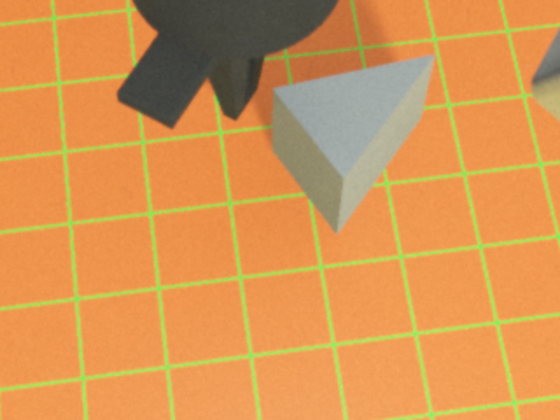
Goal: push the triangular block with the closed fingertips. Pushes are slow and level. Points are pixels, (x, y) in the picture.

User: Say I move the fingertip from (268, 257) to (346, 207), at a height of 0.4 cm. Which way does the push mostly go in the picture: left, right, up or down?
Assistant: right

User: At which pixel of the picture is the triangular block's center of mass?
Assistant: (347, 138)

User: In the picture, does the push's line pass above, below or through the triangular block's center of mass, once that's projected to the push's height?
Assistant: Below it

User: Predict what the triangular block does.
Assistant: It slides, and turns counterclockwise by about 35° (seen from above).
